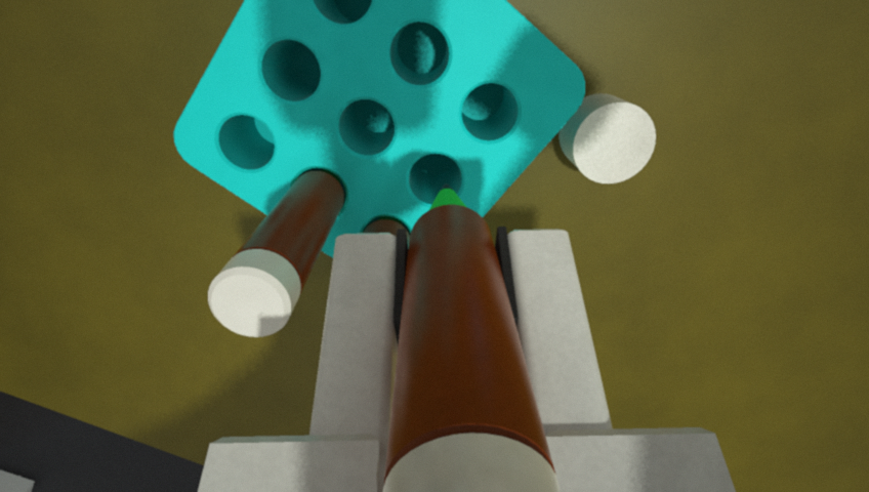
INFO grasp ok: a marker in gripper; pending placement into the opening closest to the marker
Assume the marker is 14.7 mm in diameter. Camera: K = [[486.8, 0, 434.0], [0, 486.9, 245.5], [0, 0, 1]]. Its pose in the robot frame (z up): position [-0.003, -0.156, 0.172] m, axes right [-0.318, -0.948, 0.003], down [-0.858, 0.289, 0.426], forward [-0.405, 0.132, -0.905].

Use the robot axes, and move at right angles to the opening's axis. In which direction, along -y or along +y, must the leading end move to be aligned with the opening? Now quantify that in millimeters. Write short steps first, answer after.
Move right ≈ -2.7 mm, along [-0.27, -0.96, 0.00]
Move farther from the camera ≈ 5.7 mm, along [-0.96, 0.27, 0.00]
y: -2.7 × -0.96 + 5.7 × 0.27 = 4.1 mm
So: +y, 4.1 mm
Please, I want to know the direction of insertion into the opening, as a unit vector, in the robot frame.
[0.00, 0.00, -1.00]
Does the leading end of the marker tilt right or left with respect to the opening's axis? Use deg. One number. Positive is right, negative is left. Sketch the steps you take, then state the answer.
Leading end at (446, 186)
50 mm back along its center line: (454, 295)
If it were straight, that would be at (454, 295)
The difference has a component of 0.0 px left
At about 6.94 px/mm, that's 0.0 / 6.94 = 0.0 mm
Its tail end leans asin(0.0 / 50) = 0° that way
So: 0
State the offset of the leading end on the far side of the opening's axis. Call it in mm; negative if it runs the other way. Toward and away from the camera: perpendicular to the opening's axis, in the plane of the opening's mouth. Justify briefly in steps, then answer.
Leading end at (446, 186), opening at (435, 180)
Gap along the axis ≈ 23.0 mm
Pushed straight in, it lands at (444, 160)
Its miss has a component of 19.6 px closer to the camera
Scale that way ≈ 3.44 px/mm
Offset = 19.6 / 3.44 = 5.7 mm
So: -5.7
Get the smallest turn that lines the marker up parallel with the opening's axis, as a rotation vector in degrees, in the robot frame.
[0, 0, 0]
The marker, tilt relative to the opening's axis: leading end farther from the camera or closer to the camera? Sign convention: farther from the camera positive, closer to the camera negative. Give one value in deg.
0
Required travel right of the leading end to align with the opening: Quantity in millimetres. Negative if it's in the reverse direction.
-2.7
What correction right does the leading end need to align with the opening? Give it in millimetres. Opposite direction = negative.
-2.7
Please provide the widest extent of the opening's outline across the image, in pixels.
53 px
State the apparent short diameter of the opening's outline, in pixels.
51 px
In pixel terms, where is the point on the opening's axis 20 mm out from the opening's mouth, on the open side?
(435, 205)
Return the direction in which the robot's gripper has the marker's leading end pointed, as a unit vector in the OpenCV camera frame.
[0.00, -0.43, 0.90]
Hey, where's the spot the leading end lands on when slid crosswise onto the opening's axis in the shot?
(435, 209)
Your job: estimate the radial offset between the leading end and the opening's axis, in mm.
6.3 mm
